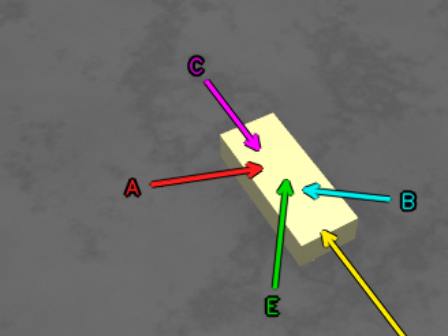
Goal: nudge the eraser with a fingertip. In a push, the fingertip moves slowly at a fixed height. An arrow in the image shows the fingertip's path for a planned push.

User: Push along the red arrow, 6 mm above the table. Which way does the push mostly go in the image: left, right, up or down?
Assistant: right

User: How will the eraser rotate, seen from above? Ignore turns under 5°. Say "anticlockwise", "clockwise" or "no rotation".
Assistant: clockwise
